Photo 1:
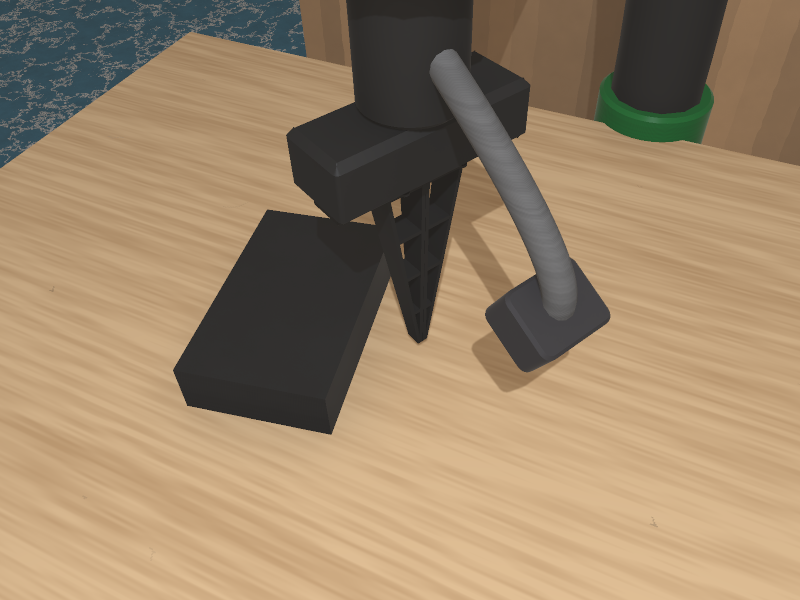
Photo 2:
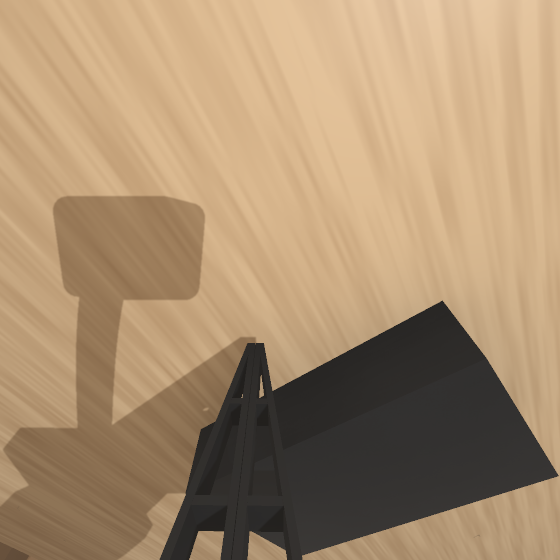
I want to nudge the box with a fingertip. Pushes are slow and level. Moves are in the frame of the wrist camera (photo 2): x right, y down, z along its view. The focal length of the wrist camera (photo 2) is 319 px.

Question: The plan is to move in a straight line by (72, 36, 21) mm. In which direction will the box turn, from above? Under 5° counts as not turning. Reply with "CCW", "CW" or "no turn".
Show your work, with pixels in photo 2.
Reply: The push goes from (256, 351) to (409, 417).
In photo 2, it goes mostly right.
The center of mass is at (358, 449). Projected to the push's height, it's at (355, 437).
The push's line passes above the center of mass.
Pushing right, above the center of mass, turns it clockwise.
Answer: CW
